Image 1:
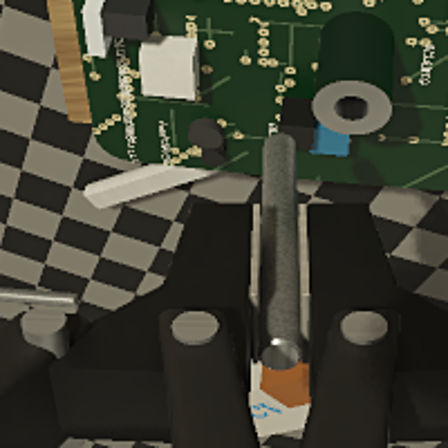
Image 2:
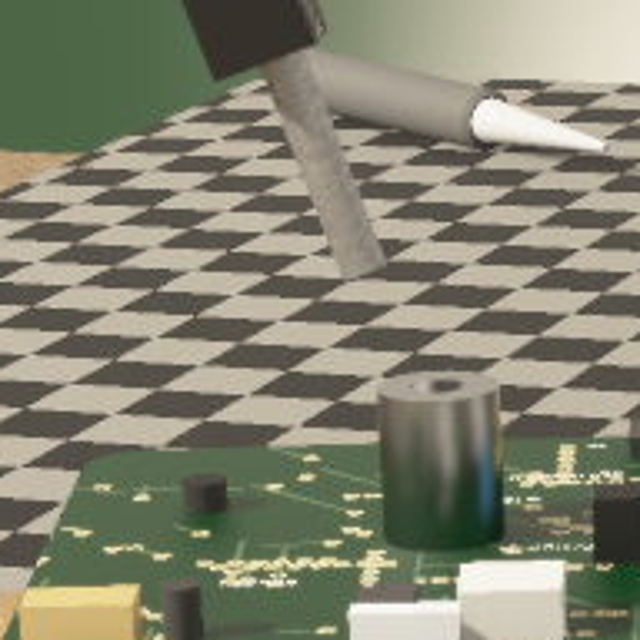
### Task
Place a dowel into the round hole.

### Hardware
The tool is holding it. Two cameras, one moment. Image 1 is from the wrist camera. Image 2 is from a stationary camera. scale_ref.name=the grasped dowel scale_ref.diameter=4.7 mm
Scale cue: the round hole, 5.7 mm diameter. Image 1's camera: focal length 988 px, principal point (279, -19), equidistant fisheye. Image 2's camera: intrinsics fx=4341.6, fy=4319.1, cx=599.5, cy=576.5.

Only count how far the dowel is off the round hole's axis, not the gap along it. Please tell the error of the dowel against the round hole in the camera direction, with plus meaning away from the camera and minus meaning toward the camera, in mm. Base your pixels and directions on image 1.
-6 mm
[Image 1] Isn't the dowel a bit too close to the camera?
Yes
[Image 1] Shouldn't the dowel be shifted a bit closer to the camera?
No
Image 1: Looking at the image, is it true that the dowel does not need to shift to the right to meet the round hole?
No
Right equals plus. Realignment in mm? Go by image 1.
10 mm
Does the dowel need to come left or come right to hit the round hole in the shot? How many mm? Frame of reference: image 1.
Right, 10 mm
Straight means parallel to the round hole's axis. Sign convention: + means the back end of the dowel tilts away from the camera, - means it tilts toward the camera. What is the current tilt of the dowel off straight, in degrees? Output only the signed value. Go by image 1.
-19
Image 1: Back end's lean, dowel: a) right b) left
a
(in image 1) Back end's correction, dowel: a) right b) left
b
